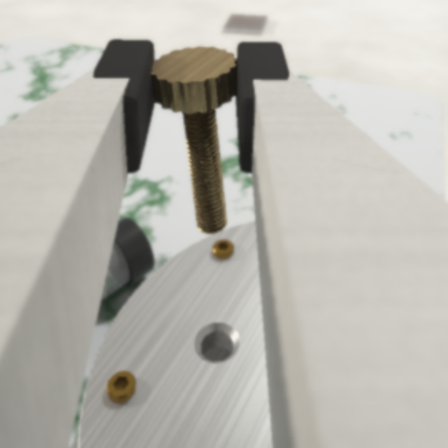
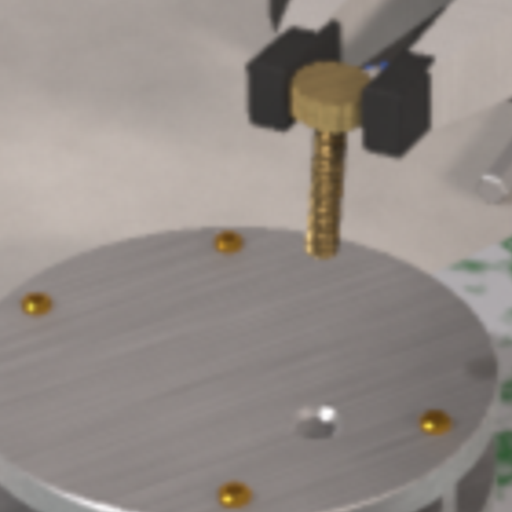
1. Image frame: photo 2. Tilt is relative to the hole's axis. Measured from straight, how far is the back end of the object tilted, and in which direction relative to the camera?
2°, toward the camera
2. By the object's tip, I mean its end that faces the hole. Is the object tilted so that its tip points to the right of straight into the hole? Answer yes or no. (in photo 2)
no
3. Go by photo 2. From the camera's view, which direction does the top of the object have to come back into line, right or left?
Left
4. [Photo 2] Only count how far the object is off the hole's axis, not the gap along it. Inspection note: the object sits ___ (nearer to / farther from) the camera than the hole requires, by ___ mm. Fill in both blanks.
Farther from, 2 mm
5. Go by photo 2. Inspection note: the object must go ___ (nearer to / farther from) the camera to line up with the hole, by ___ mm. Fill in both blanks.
Nearer to, 2 mm
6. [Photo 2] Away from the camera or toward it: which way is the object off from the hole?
away
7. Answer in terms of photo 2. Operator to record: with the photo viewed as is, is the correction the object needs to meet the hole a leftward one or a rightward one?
Leftward
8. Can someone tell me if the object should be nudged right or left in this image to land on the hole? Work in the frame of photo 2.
It should be nudged left.
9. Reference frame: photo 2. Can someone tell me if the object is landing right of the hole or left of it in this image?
It's landing right of it.
